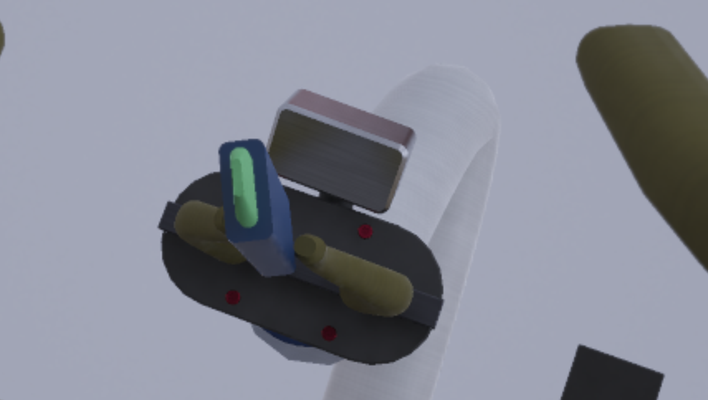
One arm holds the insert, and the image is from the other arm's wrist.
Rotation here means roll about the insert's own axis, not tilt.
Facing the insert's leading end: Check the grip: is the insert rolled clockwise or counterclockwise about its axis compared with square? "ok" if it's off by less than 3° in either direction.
counterclockwise

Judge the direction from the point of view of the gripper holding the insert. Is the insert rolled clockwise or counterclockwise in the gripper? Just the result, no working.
clockwise

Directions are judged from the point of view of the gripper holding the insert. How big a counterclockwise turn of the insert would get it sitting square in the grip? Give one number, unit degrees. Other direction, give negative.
+26.5

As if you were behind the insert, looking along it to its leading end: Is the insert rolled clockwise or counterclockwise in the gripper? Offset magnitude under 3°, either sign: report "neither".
clockwise
